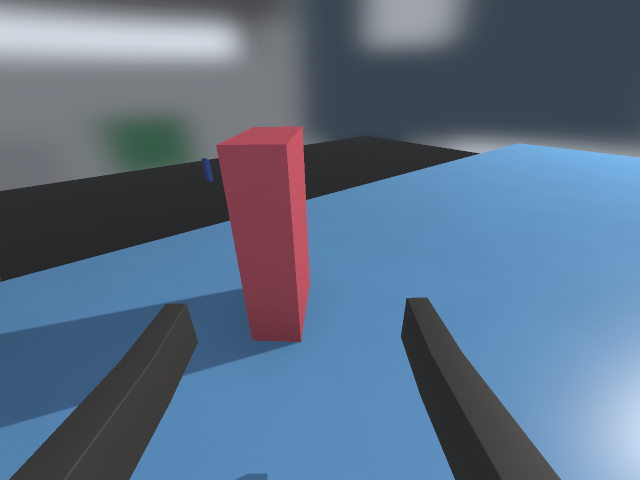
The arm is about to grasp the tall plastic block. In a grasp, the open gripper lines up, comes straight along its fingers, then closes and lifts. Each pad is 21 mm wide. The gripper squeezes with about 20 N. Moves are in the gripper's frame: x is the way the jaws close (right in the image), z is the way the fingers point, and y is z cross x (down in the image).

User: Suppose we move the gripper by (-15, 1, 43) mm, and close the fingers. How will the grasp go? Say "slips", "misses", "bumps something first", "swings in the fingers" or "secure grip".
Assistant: misses
